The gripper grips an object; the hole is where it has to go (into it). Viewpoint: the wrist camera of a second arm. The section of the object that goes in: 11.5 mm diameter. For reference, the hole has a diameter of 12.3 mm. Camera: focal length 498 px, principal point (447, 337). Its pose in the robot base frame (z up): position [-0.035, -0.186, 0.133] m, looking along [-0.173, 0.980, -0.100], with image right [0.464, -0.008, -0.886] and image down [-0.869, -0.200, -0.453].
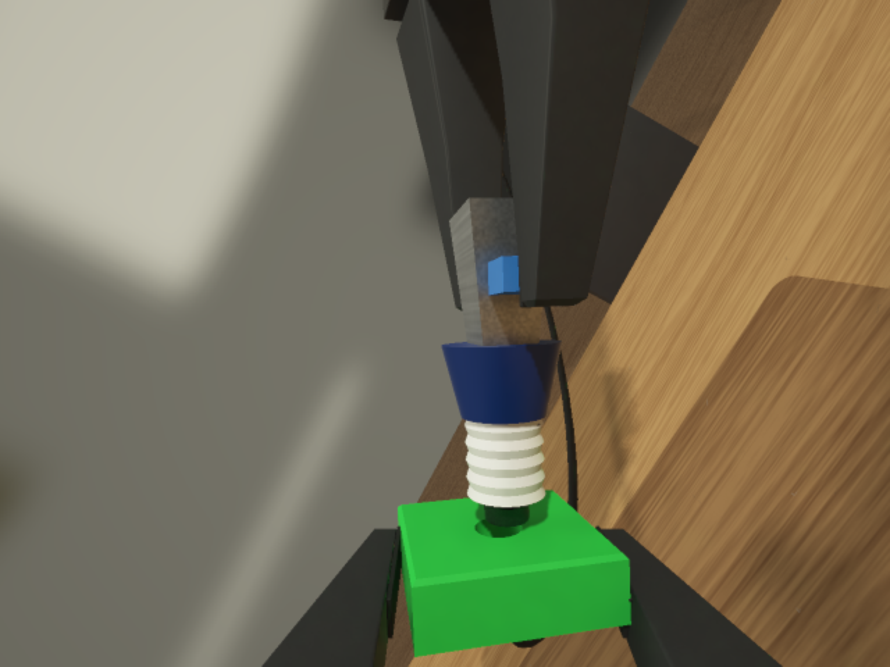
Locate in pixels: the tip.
(507, 518)

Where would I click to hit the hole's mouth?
(498, 527)

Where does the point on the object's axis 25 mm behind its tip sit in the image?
(503, 421)

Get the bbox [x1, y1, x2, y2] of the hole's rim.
[474, 517, 522, 537]

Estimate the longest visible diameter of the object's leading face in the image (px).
43

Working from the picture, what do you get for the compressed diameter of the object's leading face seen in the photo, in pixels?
17

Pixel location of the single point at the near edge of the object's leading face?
(507, 527)

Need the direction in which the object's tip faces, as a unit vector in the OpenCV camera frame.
[0.04, 1.00, 0.04]

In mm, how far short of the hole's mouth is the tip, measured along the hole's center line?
2.5 mm

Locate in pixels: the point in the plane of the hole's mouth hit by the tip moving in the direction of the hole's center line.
(507, 527)

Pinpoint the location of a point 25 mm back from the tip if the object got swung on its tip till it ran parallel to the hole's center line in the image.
(503, 421)

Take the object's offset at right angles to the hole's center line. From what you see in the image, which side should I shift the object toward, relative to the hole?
The left

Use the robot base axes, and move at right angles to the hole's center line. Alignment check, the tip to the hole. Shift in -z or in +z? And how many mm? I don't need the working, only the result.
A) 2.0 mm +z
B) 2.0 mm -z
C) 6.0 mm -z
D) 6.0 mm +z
A

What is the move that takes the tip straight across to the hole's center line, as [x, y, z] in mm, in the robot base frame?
[-1.2, 0.5, 2.0]

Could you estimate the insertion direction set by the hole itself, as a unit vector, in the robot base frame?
[-0.86, -0.16, -0.49]
